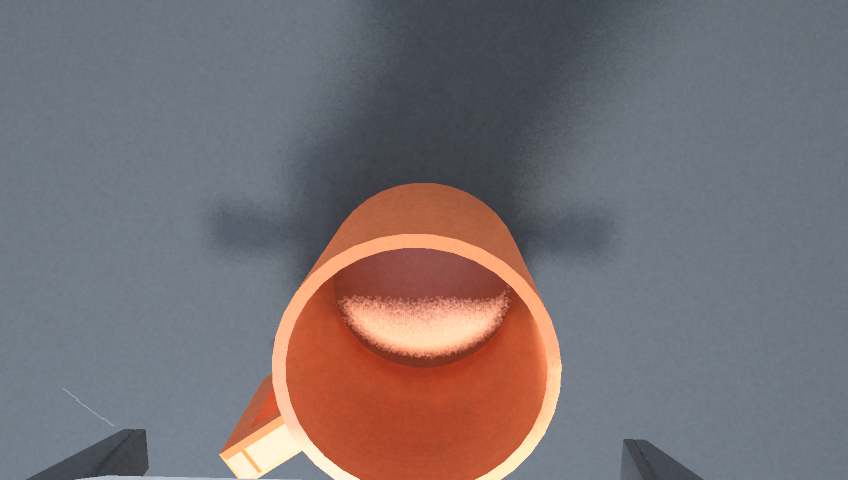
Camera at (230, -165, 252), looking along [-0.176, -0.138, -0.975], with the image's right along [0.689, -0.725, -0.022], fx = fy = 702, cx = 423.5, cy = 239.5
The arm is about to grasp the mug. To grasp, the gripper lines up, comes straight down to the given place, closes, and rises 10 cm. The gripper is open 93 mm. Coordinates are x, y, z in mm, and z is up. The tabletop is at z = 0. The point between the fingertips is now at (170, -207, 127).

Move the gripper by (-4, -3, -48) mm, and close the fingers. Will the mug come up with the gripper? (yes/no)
yes

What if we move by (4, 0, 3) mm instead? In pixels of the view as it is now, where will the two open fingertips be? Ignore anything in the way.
(155, 441) and (639, 451)

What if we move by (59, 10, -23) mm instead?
(327, 182) and (769, 188)

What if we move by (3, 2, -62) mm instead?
(237, 324) and (568, 329)

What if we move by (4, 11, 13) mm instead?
(83, 433) and (612, 444)
